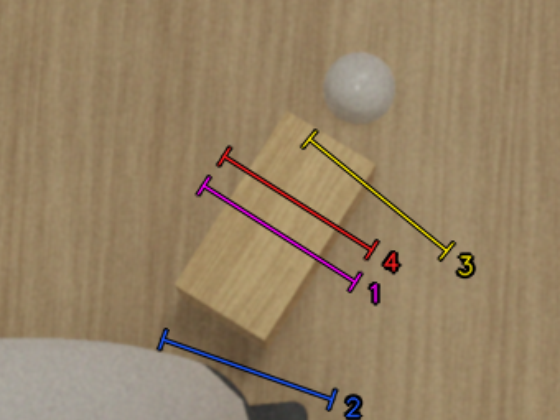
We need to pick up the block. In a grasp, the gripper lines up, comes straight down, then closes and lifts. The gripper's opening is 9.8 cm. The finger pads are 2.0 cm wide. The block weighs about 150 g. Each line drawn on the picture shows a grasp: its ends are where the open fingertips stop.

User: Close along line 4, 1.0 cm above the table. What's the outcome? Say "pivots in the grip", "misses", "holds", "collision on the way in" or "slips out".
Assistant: holds
